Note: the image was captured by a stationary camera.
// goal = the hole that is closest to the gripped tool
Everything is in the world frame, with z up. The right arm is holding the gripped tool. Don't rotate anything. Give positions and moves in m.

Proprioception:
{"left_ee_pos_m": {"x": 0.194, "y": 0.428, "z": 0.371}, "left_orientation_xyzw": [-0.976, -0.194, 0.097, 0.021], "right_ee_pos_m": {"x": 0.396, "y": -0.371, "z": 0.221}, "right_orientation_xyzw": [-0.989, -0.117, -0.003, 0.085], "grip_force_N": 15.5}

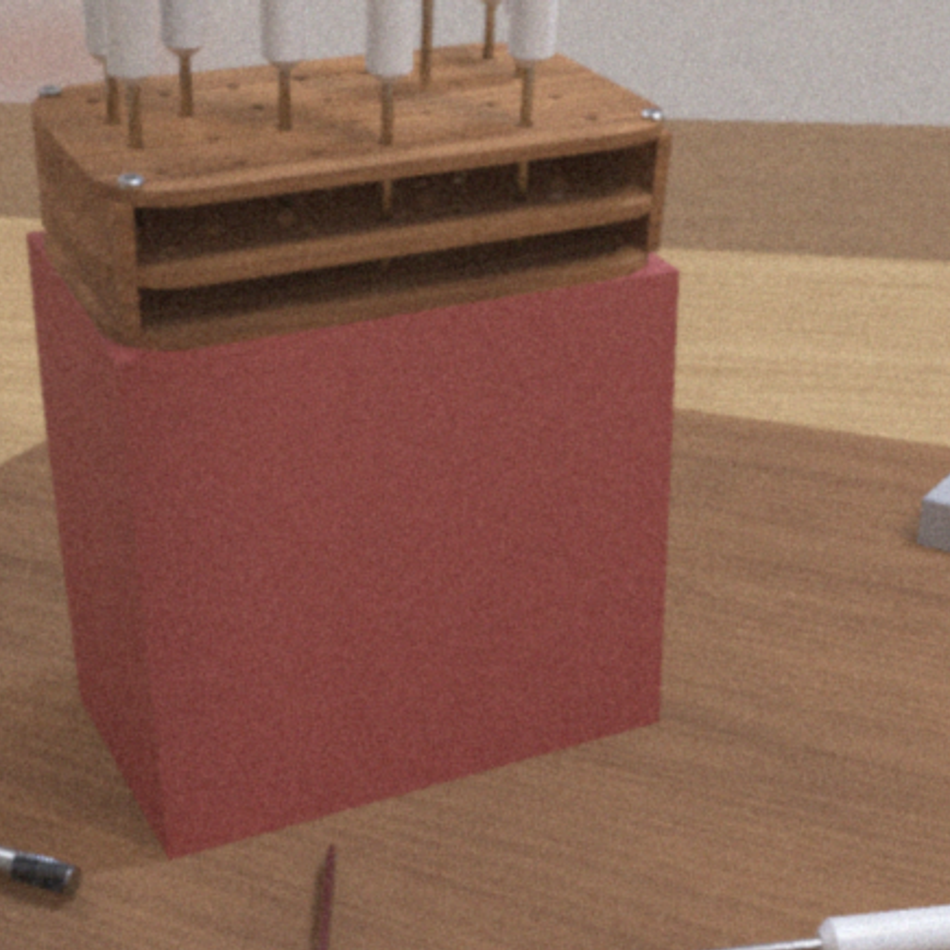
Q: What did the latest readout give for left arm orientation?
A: [-0.976, -0.194, 0.097, 0.021]
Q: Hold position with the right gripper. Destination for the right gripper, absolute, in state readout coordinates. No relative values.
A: {"x": 0.396, "y": -0.371, "z": 0.221}
